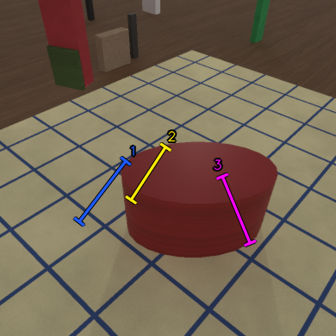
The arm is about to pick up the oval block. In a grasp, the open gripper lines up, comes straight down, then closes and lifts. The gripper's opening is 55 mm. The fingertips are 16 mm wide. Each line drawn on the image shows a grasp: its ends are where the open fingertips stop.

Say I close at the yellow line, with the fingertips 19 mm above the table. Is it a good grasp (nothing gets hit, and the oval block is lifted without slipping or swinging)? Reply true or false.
false
